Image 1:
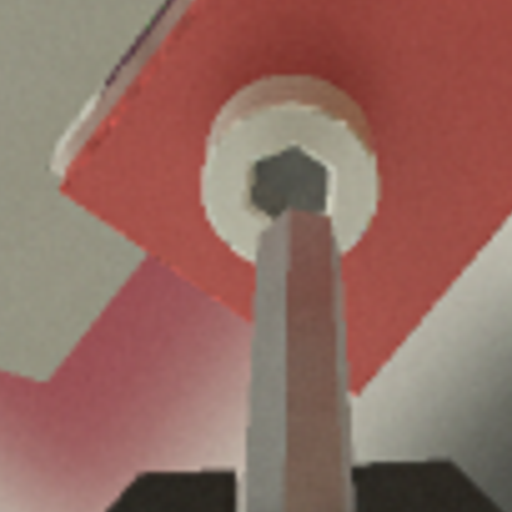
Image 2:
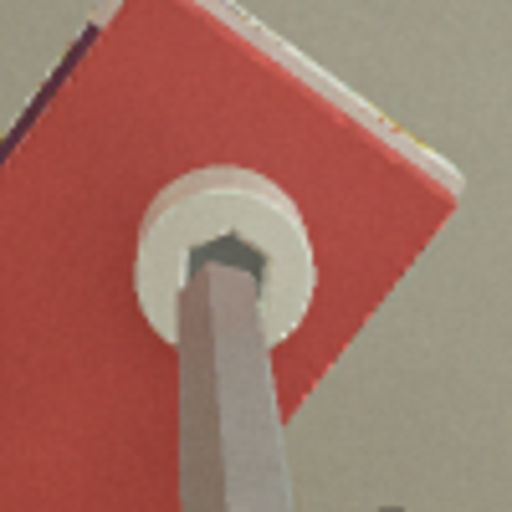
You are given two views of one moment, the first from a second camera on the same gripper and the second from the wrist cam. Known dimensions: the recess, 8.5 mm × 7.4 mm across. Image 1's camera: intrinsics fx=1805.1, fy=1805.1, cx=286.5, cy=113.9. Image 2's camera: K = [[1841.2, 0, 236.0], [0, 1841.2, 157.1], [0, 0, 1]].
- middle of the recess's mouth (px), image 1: [290, 189]
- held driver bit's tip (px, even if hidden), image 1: [299, 244]
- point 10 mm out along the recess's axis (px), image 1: [290, 227]
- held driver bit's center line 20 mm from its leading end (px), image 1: [299, 337]
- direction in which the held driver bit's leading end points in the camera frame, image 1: [0.01, -0.31, 0.95]
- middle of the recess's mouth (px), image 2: [225, 277]
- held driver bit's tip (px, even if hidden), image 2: [219, 300]
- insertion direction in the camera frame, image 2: [-0.04, -0.21, 0.98]
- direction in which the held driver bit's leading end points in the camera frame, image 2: [-0.04, -0.21, 0.98]
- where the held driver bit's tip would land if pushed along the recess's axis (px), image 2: [215, 266]
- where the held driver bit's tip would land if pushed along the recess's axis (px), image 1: [299, 200]
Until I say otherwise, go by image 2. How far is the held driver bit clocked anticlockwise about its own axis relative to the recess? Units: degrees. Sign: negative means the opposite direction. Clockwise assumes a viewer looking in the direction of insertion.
+22
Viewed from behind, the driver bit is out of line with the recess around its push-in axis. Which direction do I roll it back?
Clockwise
